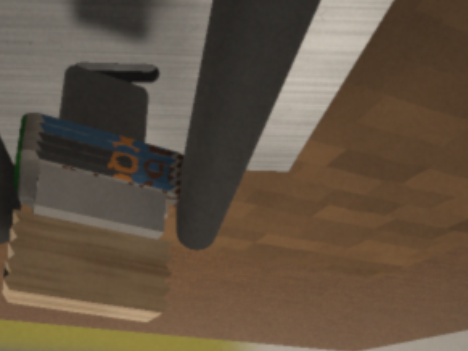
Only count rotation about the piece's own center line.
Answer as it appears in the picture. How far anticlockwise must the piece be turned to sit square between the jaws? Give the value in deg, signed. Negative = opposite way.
18.1
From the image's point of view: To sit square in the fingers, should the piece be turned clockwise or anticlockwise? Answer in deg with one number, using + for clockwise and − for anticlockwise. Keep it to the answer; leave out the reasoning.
-18.1
